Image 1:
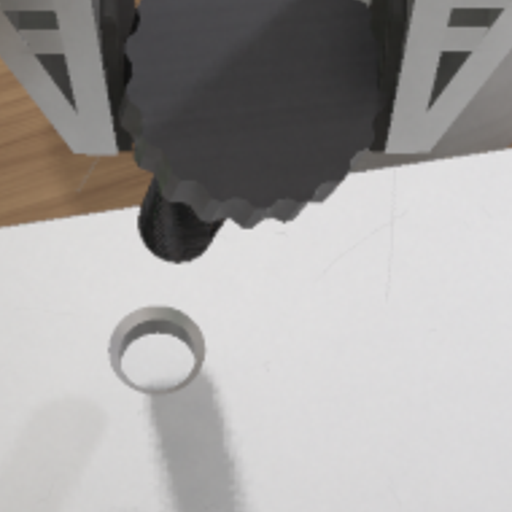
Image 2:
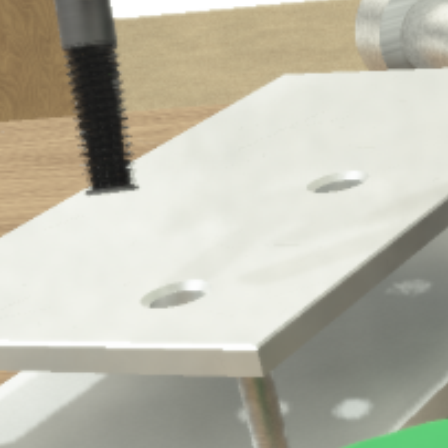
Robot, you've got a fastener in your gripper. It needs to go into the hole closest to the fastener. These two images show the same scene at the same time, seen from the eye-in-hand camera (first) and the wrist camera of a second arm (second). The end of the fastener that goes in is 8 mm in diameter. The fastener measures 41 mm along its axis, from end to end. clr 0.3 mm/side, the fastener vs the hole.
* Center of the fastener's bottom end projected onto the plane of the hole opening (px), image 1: (177, 309)
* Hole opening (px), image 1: (157, 349)
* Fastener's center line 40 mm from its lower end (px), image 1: (255, 78)
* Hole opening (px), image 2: (176, 294)
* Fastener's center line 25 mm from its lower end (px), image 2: (85, 18)
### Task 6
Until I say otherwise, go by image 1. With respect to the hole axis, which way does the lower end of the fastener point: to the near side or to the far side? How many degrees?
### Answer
Far side, 16°
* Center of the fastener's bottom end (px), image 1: (175, 225)
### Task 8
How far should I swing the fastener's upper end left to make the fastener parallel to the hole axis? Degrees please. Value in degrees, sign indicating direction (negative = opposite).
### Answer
8
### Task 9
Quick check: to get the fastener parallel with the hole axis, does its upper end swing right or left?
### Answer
Left
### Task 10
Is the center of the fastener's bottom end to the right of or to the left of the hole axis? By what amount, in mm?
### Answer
Right, 2.5 mm
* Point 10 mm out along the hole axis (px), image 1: (154, 306)
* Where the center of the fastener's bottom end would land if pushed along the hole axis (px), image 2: (142, 305)
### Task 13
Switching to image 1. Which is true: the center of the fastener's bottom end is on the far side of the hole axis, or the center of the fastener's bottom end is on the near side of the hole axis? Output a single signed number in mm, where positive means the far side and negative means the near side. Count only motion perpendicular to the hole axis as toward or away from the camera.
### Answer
4.8
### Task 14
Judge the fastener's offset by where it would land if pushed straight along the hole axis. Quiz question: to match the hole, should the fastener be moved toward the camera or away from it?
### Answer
Toward it
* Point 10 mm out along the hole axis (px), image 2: (160, 231)
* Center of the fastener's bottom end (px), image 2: (112, 192)
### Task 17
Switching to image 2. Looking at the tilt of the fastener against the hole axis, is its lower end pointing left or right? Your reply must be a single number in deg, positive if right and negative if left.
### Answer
-5
